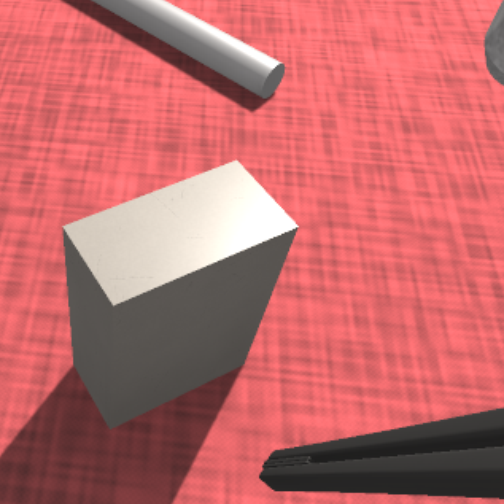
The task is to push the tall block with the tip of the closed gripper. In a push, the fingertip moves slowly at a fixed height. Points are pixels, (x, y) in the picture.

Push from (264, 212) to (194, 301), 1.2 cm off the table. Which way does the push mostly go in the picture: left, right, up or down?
down

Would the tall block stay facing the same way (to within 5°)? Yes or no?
Yes
